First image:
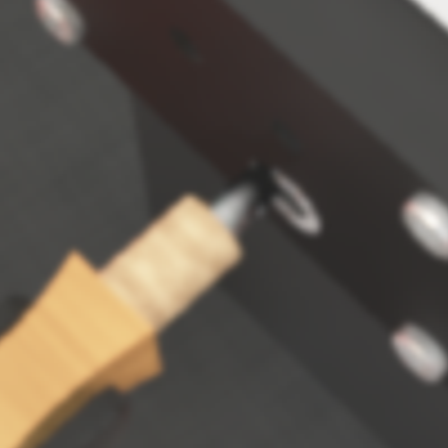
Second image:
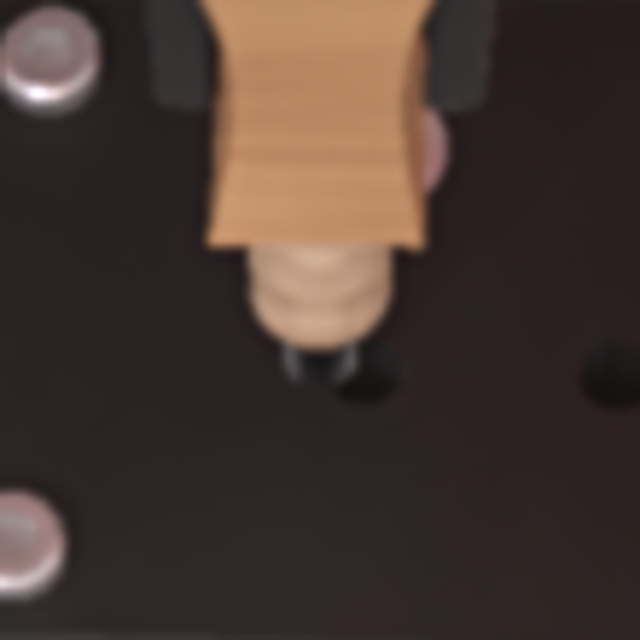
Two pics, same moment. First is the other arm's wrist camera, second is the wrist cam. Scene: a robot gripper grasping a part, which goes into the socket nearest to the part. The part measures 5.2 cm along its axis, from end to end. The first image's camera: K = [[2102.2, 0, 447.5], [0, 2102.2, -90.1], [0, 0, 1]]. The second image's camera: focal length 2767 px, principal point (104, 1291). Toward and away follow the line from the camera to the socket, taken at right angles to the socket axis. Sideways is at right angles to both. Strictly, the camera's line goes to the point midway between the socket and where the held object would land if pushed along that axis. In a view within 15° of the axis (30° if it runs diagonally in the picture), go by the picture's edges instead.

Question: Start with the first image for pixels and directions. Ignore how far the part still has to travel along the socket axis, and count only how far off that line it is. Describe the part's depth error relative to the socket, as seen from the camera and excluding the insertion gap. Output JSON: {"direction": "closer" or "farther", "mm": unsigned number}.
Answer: {"direction": "closer", "mm": 3.2}
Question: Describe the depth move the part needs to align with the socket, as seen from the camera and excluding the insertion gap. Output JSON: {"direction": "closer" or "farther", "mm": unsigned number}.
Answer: {"direction": "farther", "mm": 3.2}
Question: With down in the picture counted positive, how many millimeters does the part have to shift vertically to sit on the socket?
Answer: -1.8 mm
